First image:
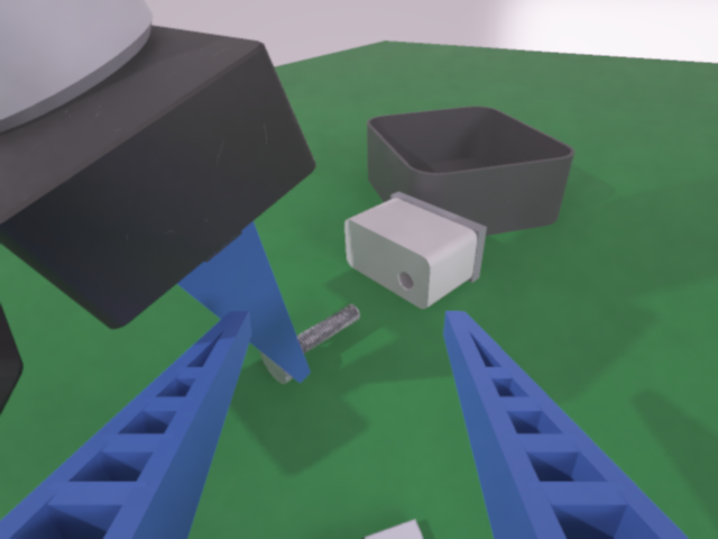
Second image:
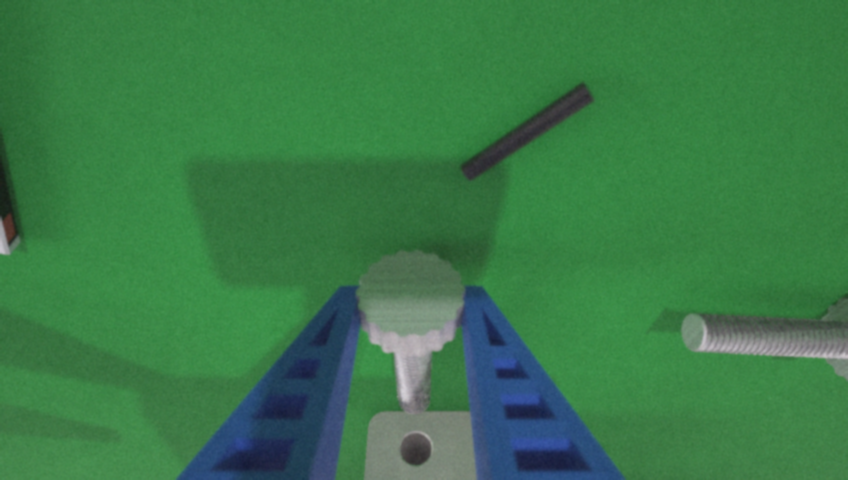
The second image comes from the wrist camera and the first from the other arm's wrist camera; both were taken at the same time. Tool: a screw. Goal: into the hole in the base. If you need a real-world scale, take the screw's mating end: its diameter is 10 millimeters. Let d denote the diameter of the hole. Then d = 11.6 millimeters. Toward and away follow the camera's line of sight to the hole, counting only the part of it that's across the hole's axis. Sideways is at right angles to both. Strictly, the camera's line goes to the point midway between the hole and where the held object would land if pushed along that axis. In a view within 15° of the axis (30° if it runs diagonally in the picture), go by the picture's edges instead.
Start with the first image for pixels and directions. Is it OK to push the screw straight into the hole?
Yes. It's lined up and straight, so slide it straight in.
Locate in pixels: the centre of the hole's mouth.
[405, 281]
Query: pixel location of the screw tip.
[354, 311]
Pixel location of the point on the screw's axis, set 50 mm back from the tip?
[278, 358]
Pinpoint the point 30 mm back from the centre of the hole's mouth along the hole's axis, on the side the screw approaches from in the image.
[369, 303]
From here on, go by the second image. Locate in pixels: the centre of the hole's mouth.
[415, 448]
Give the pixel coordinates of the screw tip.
[414, 399]
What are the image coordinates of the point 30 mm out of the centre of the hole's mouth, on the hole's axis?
[414, 413]
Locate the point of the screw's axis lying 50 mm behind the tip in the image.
[411, 301]
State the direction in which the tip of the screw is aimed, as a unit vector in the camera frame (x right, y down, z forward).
[0.00, 0.69, 0.73]
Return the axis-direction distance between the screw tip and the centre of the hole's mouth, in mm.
41.5 mm
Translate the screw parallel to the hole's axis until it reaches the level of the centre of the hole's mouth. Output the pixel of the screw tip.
[415, 449]
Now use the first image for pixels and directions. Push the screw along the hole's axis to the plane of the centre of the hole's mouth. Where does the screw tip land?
[405, 280]
